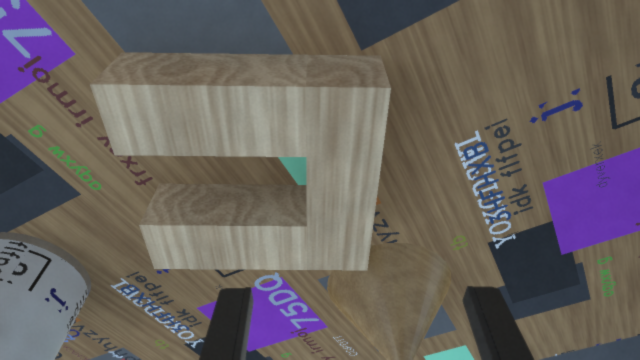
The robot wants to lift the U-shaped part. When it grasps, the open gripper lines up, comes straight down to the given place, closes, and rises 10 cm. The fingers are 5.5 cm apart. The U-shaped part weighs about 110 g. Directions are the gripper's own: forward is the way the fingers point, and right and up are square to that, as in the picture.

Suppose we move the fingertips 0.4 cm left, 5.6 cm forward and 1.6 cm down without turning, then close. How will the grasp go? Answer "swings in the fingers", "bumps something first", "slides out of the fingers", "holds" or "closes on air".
closes on air

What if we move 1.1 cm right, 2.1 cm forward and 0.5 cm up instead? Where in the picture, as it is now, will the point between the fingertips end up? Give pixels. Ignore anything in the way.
(390, 224)

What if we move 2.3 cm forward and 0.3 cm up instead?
(352, 223)

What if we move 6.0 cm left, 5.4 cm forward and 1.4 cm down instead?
(188, 199)
